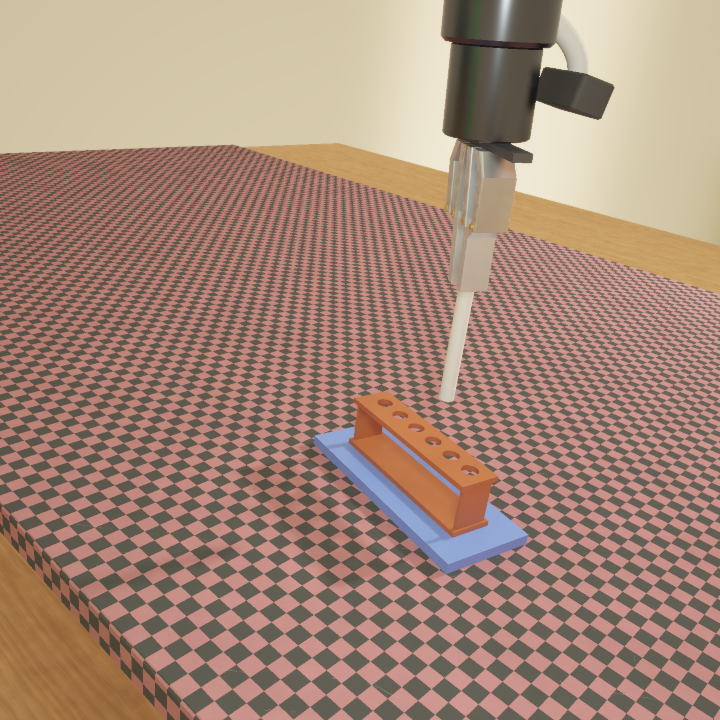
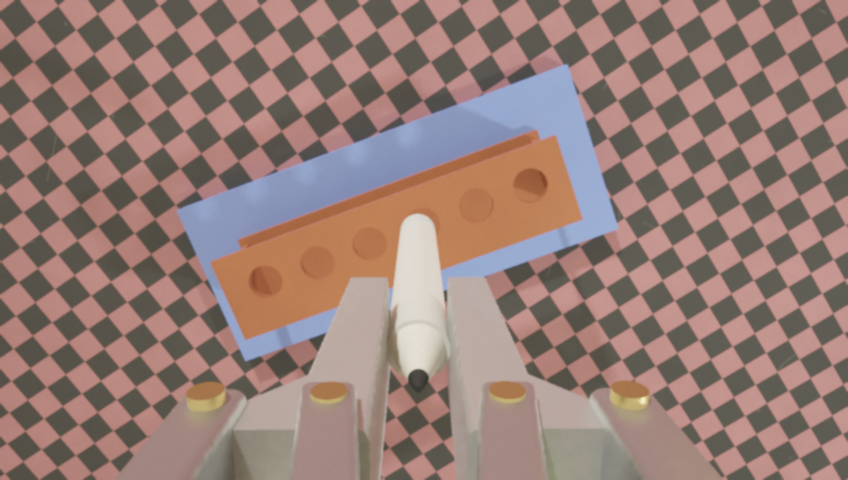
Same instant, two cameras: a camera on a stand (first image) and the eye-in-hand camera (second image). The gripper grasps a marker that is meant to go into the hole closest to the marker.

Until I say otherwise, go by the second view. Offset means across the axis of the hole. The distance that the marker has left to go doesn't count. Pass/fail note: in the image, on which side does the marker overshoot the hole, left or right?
Left

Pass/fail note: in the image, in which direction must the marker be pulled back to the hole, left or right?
Right

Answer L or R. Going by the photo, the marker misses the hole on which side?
L

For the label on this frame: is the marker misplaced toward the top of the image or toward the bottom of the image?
Top

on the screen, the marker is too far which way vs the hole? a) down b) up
b

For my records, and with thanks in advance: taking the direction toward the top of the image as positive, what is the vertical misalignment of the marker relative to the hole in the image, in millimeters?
+5.4 mm
